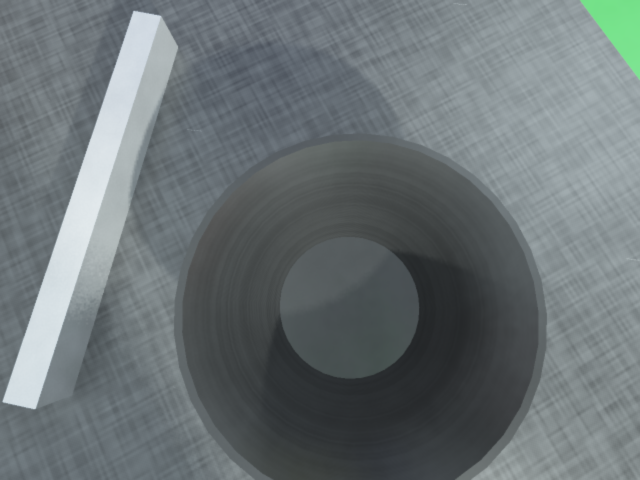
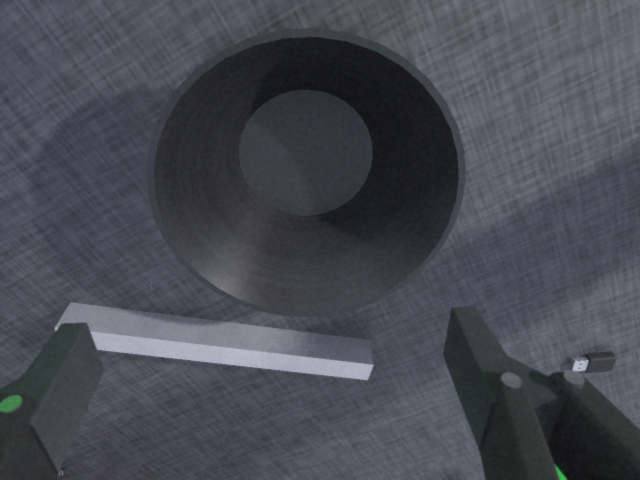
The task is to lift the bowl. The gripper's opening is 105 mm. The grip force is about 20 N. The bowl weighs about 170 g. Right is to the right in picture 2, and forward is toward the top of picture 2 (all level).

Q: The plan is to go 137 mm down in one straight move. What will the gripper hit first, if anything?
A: The bowl
